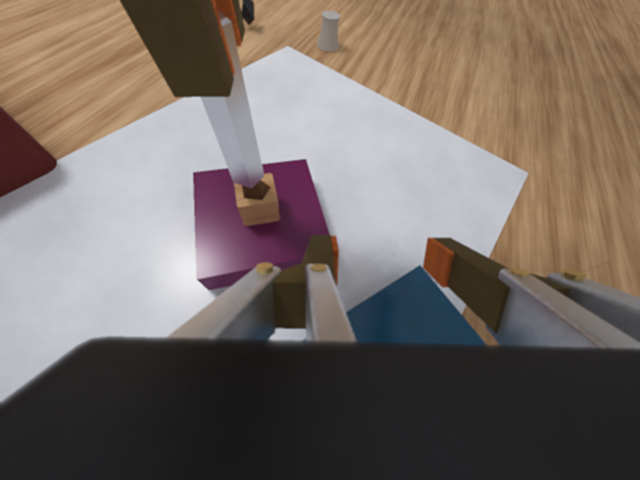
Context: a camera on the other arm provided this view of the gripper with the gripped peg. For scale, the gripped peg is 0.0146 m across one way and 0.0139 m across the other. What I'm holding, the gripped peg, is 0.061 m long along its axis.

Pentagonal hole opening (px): (255, 189)
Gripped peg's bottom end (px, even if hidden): (248, 177)
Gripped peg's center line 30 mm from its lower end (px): (232, 122)
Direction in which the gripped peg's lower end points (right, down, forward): [-0.05, 0.46, 0.89]
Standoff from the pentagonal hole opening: 9.6 mm
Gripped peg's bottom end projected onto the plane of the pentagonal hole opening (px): (251, 190)
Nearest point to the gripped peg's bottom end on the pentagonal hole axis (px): (252, 176)

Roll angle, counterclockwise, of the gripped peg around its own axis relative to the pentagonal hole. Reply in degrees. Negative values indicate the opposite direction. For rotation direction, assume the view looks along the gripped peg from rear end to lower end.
-13

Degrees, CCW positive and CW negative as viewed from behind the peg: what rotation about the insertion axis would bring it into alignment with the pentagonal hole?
13°

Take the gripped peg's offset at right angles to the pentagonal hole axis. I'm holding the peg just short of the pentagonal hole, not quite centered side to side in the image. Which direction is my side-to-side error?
Leftward.

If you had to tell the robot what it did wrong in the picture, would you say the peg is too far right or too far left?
I'd say it's too far left.

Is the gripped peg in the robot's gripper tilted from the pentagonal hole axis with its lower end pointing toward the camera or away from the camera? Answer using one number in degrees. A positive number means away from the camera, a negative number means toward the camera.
0

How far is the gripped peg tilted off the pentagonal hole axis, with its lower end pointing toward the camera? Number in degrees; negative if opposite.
0

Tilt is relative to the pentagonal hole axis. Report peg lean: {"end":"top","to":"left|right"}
{"end":"top","to":"left"}

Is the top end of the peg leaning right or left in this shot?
Left.

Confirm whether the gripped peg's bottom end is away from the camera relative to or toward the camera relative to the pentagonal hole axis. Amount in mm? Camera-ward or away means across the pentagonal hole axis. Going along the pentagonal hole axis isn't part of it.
Toward, 0.1 mm
